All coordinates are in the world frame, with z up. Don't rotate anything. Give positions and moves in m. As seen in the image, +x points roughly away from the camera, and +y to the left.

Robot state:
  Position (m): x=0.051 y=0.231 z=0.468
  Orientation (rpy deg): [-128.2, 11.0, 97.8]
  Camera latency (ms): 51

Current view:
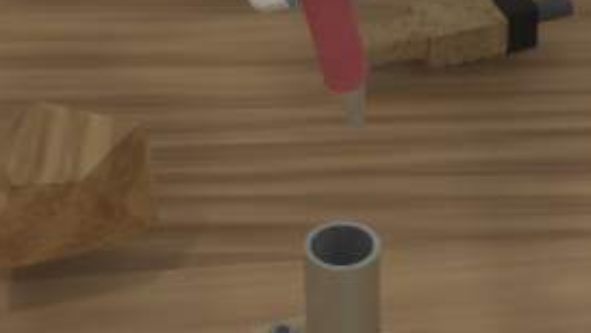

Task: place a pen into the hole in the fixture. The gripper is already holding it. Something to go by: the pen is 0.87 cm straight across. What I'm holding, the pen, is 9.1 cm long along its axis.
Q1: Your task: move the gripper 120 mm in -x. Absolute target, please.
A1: x=-0.069 y=0.231 z=0.468
